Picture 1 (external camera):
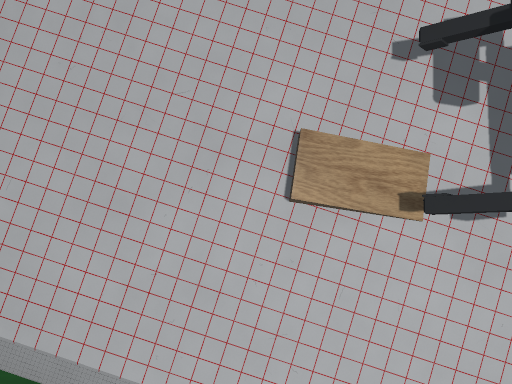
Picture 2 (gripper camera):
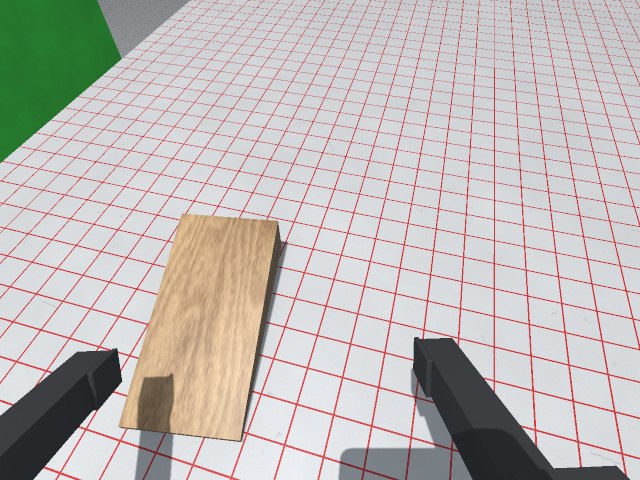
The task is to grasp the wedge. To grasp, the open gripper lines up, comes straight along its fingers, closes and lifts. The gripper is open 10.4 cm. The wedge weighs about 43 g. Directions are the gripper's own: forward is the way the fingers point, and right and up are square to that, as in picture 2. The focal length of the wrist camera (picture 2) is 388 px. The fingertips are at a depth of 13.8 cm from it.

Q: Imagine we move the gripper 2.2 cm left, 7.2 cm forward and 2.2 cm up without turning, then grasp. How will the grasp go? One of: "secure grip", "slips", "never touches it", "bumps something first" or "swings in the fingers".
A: secure grip

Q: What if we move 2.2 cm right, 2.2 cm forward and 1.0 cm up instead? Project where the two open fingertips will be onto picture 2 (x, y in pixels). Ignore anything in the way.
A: (198, 312) and (454, 303)

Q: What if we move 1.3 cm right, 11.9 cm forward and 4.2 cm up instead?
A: (222, 204) and (386, 199)

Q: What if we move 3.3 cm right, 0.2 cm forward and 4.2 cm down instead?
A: (223, 457) and (492, 446)

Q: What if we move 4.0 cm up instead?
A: (104, 255) and (415, 245)
